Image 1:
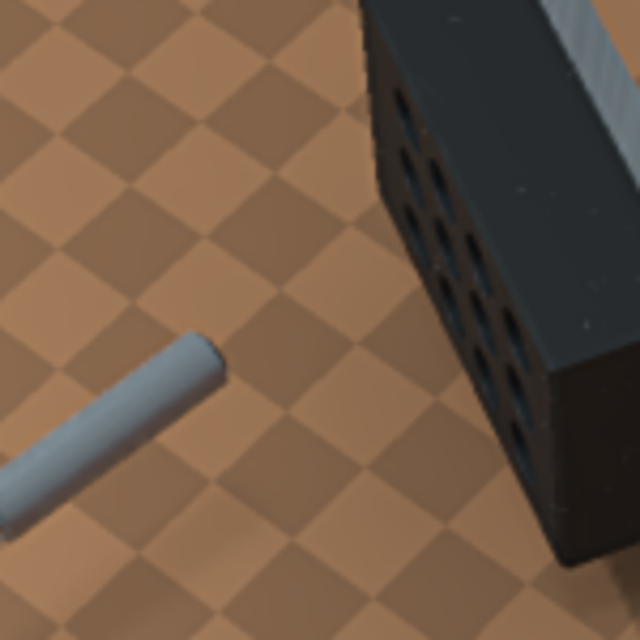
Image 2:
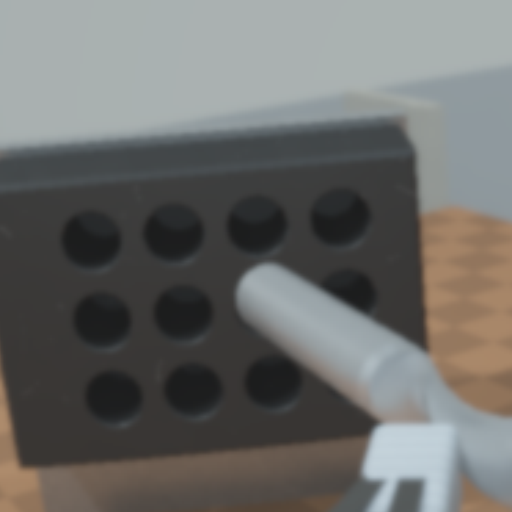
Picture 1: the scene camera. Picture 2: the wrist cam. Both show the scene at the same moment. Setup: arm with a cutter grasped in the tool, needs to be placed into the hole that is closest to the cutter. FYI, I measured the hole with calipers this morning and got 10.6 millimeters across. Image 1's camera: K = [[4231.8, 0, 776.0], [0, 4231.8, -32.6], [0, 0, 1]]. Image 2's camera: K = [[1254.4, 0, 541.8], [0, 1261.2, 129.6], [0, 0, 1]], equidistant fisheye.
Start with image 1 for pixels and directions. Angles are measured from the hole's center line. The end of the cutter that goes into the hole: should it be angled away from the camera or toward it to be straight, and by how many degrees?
Toward the camera, 12°

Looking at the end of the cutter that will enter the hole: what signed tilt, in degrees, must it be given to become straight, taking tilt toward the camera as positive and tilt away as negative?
12°

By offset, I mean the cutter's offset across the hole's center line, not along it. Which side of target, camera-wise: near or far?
Near.
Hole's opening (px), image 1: [478, 266]
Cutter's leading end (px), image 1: [211, 354]
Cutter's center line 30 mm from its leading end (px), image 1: [48, 474]
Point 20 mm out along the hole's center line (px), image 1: [352, 310]
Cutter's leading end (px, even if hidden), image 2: [264, 295]
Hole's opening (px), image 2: [257, 227]
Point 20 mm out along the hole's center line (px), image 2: [261, 260]
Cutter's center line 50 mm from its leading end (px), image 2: [437, 408]
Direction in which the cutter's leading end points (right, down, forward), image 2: [-0.57, -0.14, 0.81]
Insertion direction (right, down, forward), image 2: [-0.25, -0.19, 0.95]
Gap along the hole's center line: 41.8 mm
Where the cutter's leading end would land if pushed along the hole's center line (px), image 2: [256, 219]
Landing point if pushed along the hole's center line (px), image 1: [478, 261]
